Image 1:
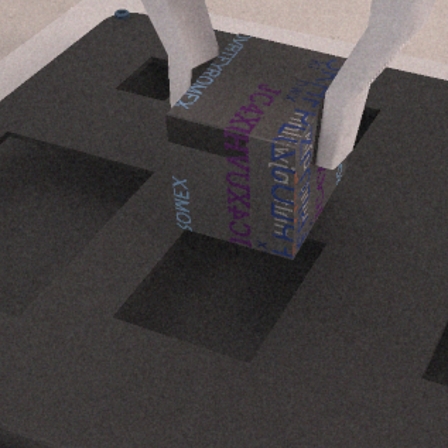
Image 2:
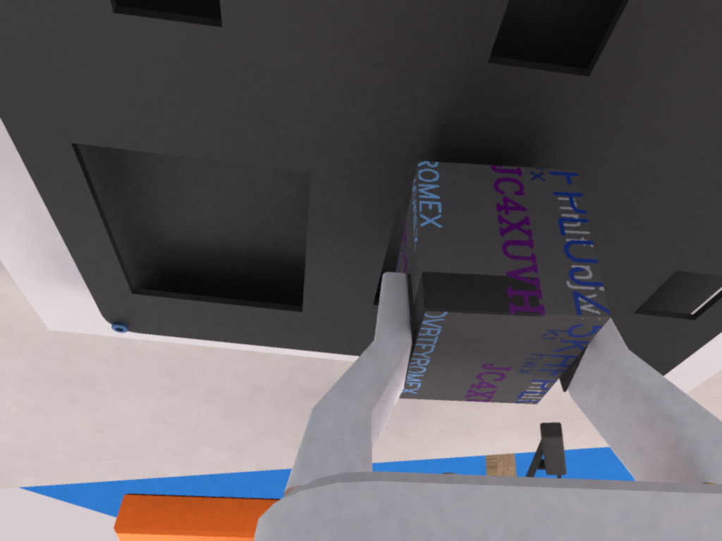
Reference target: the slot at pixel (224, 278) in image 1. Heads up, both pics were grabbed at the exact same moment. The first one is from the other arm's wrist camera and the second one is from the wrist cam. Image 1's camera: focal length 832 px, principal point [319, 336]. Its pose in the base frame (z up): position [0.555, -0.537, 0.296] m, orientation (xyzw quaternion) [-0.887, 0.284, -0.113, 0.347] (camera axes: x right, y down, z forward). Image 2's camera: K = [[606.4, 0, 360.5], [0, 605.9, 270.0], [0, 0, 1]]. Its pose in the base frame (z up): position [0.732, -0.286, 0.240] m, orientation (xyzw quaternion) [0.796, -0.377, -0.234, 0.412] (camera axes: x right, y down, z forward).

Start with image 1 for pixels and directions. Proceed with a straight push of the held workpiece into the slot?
No. Swing the held workpiece's rear end 2° left, pivoting on its leading end. Twist it 3° clockwise, as seen from its rear end. Shift the held workpiece 13.1 mm left and 25.8 mm to the near side. Then push it straight in.
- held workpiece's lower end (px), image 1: [265, 197]
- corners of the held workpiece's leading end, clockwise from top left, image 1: [242, 143], [346, 170], [292, 261], [177, 228]
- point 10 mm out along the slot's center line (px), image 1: [221, 250]
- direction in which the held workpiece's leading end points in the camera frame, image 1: [-0.04, 0.67, 0.74]
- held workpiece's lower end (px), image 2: [475, 225]
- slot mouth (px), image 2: [452, 270]
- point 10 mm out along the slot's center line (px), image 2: [452, 300]
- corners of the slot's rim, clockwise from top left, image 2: [397, 208], [550, 227], [494, 318], [372, 304]
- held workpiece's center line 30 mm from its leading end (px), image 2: [486, 337]
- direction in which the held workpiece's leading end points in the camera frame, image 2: [0.02, -0.84, 0.55]
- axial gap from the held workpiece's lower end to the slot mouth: 6.2 mm
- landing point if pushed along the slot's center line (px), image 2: [474, 206]
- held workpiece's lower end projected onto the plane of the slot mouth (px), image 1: [266, 214]
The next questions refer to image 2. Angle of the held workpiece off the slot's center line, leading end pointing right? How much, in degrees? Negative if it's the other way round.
-2
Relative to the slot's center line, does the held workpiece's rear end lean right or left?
right
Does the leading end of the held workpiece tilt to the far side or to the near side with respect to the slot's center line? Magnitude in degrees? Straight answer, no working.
near side, 1°
